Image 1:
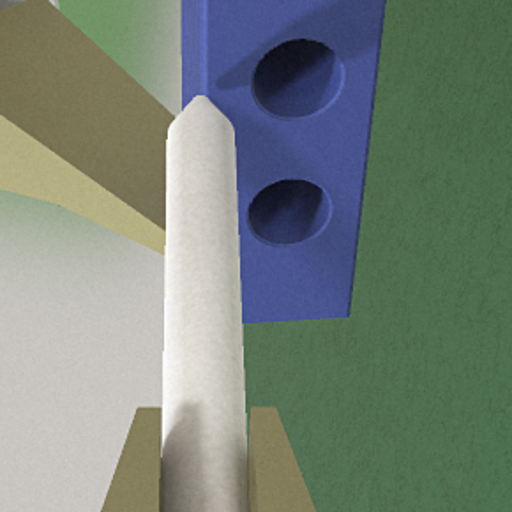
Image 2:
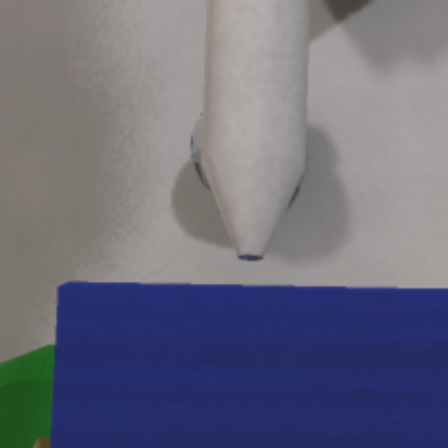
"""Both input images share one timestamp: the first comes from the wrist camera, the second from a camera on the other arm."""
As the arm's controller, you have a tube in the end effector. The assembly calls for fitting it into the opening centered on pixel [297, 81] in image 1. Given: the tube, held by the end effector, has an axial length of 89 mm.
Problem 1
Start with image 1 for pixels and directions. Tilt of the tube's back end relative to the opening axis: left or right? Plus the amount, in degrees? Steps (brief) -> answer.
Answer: Tip at (200, 102)
50 mm back along its center line: (203, 383)
If it were straight, that would be at (238, 379)
The difference has a component of 34.5 px left
At about 9.74 px/mm, that's 34.5 / 9.74 = 3.5 mm
Its back end leans asin(3.5 / 50) = 4° that way, so its tip points right
Final answer: Left, 4 degrees

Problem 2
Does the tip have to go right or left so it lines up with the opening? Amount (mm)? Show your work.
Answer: Tip at (200, 102), opening at (297, 81)
Gap along the axis ≈ 2.0 mm
Pushed straight in, it lands at (199, 93)
Its miss has a component of 99.0 px left
Scale that way ≈ 7.86 px/mm
Offset = 99.0 / 7.86 = 12.6 mm
Final answer: Right, 12.6 mm
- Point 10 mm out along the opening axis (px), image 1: (308, 126)
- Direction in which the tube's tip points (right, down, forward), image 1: [0.02, -0.76, 0.64]
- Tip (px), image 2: (250, 257)
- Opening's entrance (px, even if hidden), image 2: (251, 322)
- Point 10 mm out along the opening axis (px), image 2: (254, 214)
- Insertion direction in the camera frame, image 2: [-0.02, 0.99, -0.12]
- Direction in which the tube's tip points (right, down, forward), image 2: [-0.03, 1.00, -0.05]
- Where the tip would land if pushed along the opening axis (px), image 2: (249, 281)
